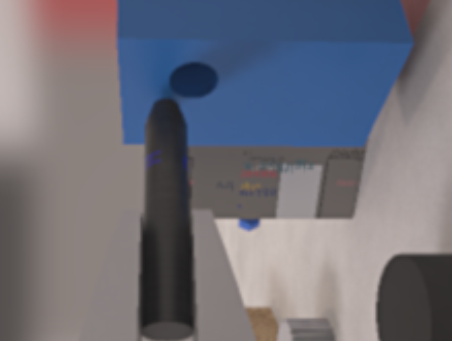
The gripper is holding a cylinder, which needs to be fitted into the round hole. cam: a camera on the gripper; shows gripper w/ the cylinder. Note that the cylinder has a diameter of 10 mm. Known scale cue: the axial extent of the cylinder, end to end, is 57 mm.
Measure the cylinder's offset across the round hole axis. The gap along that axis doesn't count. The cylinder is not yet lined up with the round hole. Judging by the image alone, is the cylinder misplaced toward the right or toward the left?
Toward the left
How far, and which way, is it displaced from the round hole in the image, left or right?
6.7 mm left
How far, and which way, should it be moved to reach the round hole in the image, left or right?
6.7 mm right
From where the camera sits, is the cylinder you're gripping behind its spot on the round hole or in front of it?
Behind
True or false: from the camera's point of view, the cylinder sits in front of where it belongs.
False
